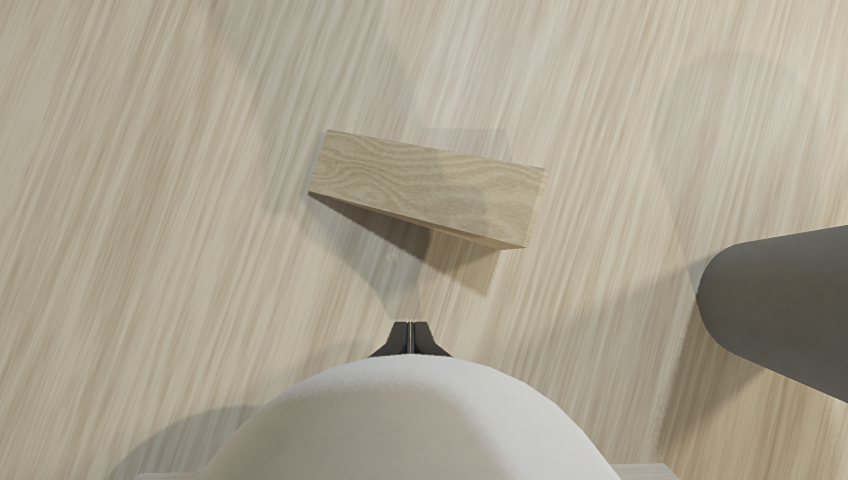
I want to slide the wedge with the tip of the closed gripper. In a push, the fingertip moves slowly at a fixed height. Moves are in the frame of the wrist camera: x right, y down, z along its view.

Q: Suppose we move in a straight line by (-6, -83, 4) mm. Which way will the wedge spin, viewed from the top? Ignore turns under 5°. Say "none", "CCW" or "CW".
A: CW
